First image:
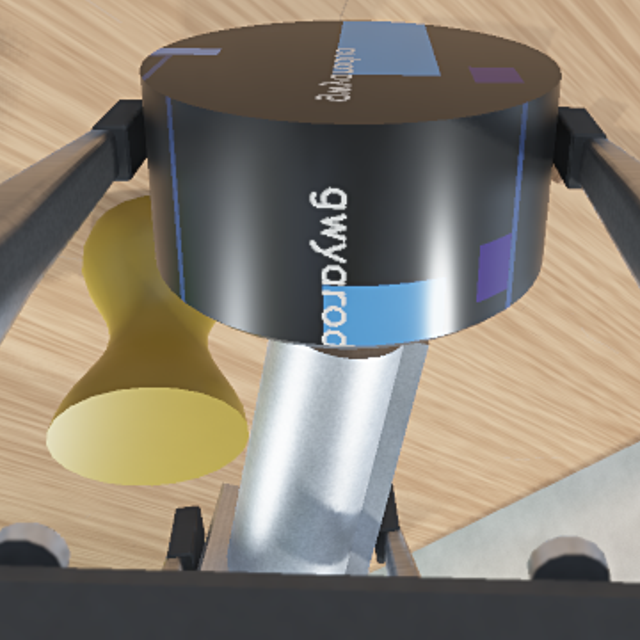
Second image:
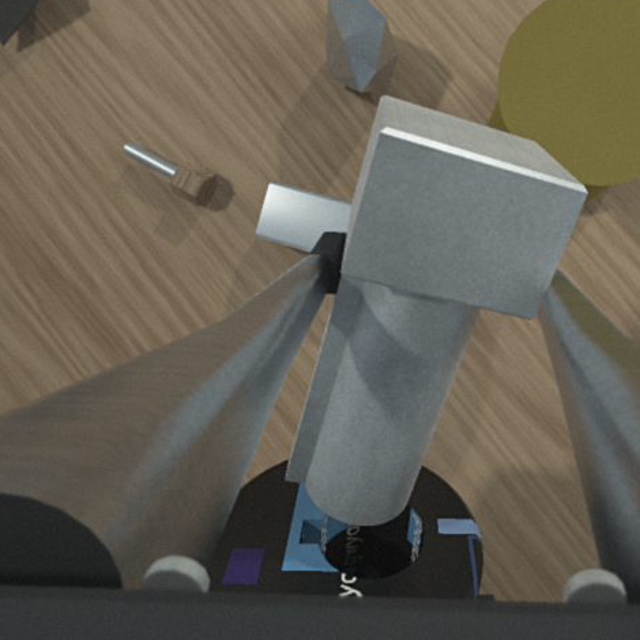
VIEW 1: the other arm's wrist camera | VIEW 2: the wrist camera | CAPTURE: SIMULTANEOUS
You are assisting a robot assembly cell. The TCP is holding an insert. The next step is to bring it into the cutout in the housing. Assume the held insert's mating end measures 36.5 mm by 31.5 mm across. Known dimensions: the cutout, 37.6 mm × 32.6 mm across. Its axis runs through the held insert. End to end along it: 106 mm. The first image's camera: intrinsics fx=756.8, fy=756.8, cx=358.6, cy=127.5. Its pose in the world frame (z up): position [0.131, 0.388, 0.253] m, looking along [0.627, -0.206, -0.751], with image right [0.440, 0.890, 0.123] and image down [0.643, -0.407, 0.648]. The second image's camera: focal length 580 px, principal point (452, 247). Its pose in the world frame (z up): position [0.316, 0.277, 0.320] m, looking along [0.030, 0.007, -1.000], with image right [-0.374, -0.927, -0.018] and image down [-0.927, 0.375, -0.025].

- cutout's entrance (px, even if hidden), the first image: (318, 238)
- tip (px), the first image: (341, 317)
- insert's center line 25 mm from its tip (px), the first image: (321, 405)
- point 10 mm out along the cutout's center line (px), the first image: (318, 277)
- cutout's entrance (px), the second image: (371, 532)
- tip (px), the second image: (358, 481)
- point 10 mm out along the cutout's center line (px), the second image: (374, 507)
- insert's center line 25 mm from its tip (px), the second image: (380, 413)
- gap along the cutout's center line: 20.3 mm
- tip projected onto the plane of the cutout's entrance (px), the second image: (354, 533)
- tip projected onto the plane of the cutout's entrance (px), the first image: (341, 239)
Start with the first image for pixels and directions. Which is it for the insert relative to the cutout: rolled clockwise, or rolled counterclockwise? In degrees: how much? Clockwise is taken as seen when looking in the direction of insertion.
2° counterclockwise
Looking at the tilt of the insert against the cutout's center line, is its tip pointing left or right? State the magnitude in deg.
11° right
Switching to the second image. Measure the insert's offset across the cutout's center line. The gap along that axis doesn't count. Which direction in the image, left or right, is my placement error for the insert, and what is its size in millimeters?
Left, 5.4 mm
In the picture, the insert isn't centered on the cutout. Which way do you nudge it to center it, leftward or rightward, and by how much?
Rightward, 5.4 mm
